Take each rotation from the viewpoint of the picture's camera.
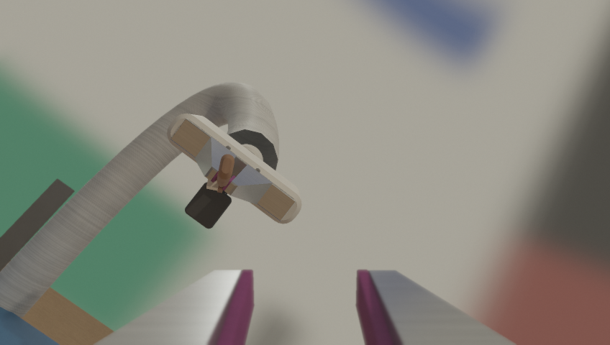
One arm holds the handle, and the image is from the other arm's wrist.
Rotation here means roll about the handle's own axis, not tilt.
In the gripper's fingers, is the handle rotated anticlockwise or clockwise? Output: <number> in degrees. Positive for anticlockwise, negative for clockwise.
+26
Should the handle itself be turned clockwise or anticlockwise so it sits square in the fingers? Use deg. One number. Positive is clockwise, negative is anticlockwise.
+26
